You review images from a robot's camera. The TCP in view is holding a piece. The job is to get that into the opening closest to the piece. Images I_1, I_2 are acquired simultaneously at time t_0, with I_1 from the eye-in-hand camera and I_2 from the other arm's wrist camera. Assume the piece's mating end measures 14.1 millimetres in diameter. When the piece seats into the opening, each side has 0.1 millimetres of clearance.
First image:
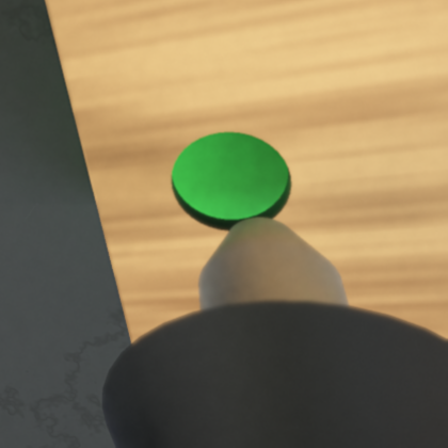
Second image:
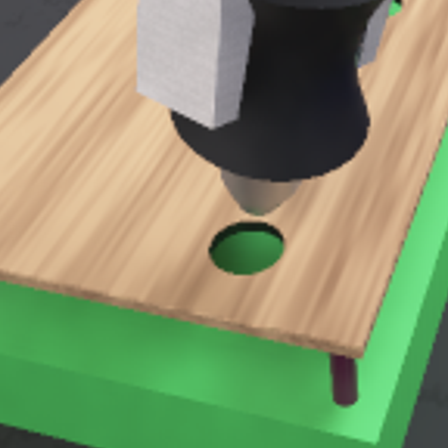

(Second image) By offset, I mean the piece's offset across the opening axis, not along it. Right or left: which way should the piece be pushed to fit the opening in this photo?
It should be pushed to the left.
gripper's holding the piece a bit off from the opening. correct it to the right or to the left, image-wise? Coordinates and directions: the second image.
to the left
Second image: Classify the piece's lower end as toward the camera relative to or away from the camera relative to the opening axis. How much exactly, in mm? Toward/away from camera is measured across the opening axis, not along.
1.0 mm away
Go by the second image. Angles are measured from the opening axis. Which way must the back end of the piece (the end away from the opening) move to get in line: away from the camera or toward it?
Away from the camera
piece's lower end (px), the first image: x=260, y=240
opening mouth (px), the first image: x=229, y=182
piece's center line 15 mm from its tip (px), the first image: x=279, y=352
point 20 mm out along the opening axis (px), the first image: x=242, y=276
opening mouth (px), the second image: x=247, y=246
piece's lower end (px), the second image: x=257, y=201
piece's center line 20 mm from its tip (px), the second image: x=269, y=121
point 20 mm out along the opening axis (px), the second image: x=234, y=167
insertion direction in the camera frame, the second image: [0.04, 0.74, 0.67]
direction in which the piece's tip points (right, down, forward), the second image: [-0.17, 0.68, 0.71]
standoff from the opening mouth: 10.3 mm
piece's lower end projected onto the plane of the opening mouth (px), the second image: x=262, y=240
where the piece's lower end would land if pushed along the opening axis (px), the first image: x=252, y=196
